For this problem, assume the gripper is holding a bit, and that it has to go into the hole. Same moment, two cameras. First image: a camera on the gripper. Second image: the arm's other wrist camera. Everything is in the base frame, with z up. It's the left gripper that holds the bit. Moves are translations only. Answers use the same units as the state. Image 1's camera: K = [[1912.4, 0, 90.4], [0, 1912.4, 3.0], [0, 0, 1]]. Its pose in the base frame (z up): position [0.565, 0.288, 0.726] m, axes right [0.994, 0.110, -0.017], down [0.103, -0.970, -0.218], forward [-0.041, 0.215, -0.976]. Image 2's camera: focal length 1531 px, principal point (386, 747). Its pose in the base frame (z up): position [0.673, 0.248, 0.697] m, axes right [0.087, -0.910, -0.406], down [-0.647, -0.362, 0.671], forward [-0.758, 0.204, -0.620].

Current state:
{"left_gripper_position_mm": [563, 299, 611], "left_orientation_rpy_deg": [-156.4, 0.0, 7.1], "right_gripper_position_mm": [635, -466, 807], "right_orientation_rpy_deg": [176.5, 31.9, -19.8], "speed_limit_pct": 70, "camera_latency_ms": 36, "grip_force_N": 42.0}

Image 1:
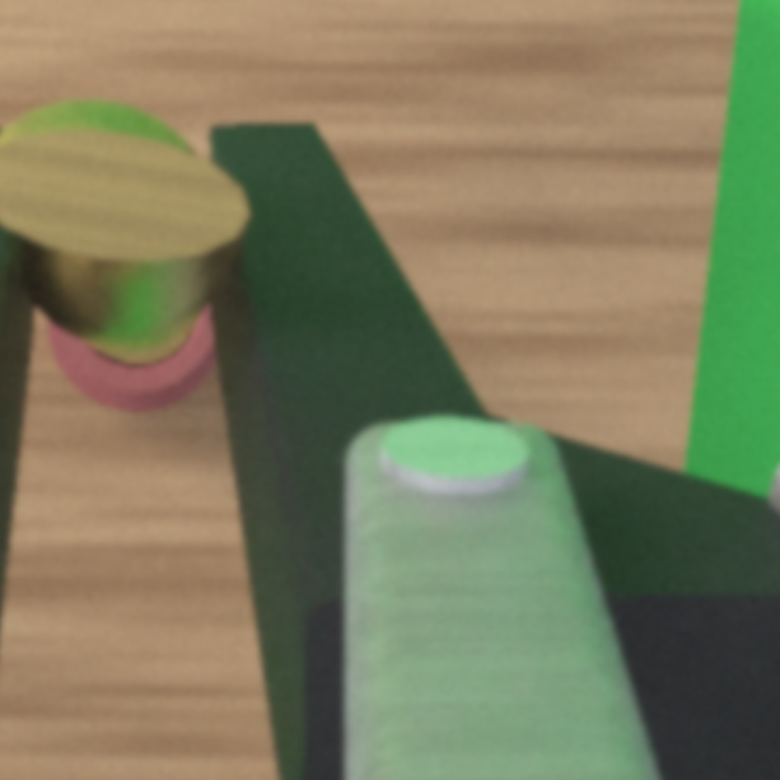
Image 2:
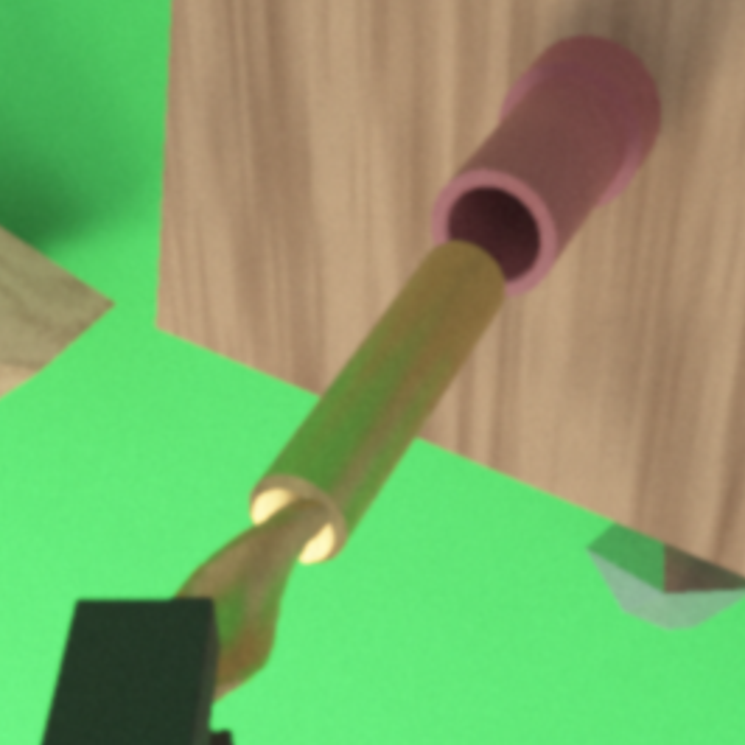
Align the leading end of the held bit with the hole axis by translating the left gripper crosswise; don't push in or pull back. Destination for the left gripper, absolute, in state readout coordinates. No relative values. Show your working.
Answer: Now at [563, 299, 611]
Move by [0, 1, 0]
x: 563 + 0 = 563
y: 299 + 1 = 300
z: 611 + 0 = 611
=> [563, 300, 611]
